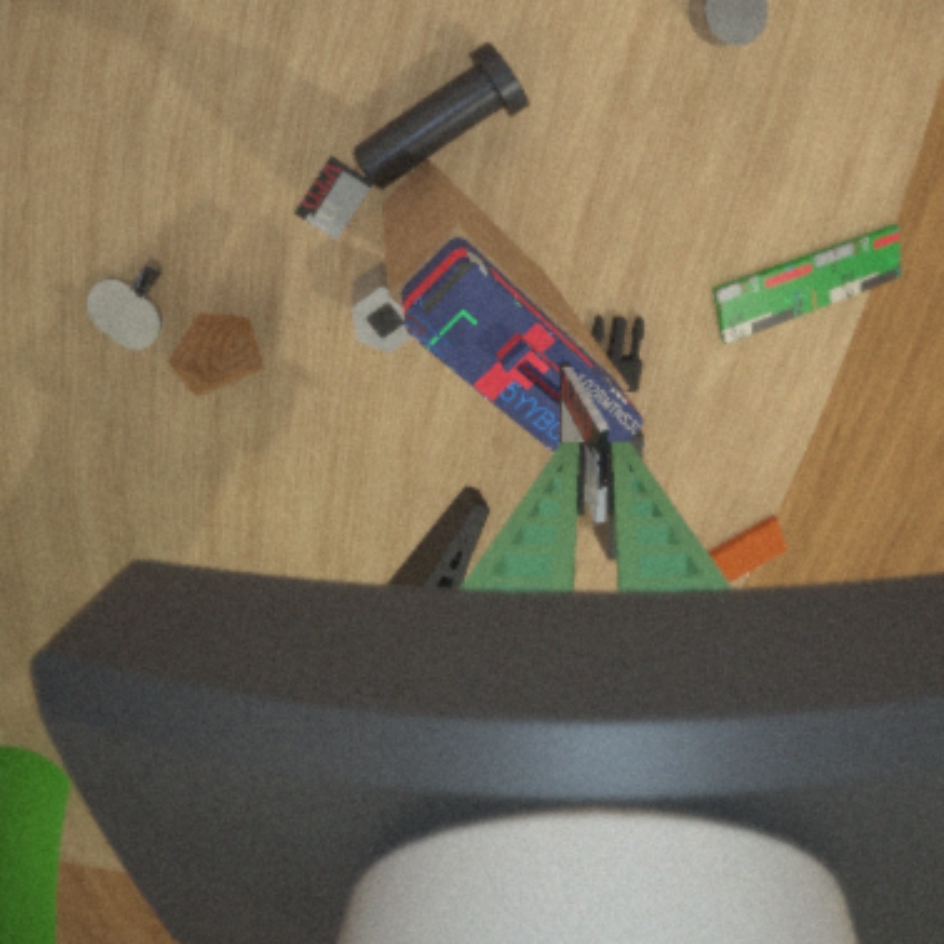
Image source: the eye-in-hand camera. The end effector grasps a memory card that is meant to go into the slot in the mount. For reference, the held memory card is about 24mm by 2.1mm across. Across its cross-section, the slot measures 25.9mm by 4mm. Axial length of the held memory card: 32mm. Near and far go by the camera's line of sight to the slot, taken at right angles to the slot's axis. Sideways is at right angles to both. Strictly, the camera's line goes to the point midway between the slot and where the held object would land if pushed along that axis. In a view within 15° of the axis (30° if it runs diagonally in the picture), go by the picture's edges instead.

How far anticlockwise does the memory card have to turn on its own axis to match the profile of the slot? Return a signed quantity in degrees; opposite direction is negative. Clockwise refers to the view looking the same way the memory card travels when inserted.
43

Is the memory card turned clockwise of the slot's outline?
Yes.

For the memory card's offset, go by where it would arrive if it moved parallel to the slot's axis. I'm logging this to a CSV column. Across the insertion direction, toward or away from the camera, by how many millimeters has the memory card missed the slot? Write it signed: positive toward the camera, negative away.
8.4

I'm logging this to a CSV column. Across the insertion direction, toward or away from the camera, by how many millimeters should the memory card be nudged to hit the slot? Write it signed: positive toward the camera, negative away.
-8.4

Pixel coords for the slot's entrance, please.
(551, 390)

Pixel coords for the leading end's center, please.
(563, 405)

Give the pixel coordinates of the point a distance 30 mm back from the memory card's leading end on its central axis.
(599, 472)

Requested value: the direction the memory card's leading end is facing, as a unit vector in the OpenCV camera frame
[-0.29, -0.40, 0.87]

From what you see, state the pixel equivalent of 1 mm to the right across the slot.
3.6

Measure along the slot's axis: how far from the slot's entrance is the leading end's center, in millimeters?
23.2 mm

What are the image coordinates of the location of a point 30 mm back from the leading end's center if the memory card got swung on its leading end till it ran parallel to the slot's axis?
(599, 472)

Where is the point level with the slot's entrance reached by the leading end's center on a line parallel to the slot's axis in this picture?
(542, 365)
